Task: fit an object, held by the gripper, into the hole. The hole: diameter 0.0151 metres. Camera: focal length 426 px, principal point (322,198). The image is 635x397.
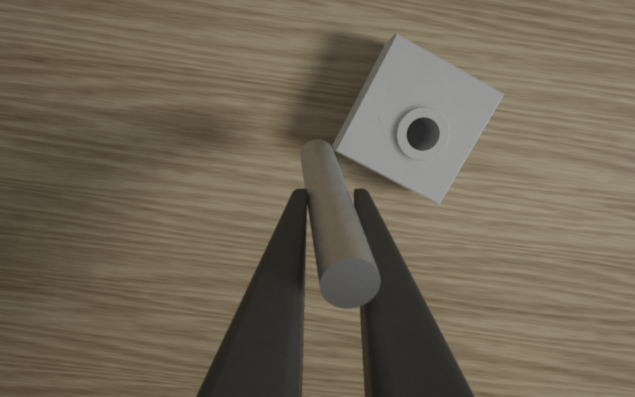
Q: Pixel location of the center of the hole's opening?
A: (423,134)
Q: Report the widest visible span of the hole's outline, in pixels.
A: 34 px
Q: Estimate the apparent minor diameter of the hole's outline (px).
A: 32 px
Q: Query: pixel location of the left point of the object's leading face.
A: (300,156)
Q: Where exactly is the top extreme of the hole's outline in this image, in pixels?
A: (423,117)
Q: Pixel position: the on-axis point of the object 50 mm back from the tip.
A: (330,208)
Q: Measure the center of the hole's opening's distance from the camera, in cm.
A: 20.0 cm
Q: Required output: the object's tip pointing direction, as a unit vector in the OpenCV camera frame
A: [-0.10, -0.42, 0.90]
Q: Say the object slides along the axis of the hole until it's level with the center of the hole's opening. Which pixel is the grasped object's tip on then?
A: (317,152)
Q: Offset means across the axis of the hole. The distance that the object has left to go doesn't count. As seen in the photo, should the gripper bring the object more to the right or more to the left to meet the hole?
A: It should bring it more to the right.
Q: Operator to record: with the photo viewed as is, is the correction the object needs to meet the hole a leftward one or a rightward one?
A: Rightward
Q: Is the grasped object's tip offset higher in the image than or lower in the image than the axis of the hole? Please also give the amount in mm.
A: Lower, 8.1 mm
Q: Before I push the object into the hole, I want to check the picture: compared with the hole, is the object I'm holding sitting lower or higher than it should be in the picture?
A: lower
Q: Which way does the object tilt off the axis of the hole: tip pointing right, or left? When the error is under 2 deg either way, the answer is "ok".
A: Left
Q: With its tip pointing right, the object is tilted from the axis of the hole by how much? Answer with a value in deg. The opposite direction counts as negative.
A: -5
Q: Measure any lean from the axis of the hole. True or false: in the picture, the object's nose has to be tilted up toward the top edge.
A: False
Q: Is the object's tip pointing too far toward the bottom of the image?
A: No
